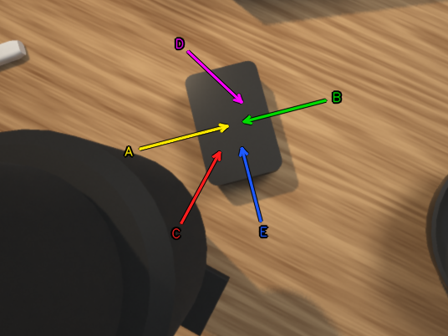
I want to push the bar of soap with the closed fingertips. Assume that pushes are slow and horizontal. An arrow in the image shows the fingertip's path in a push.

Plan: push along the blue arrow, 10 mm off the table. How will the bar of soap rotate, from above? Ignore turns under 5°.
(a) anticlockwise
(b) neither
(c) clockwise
b
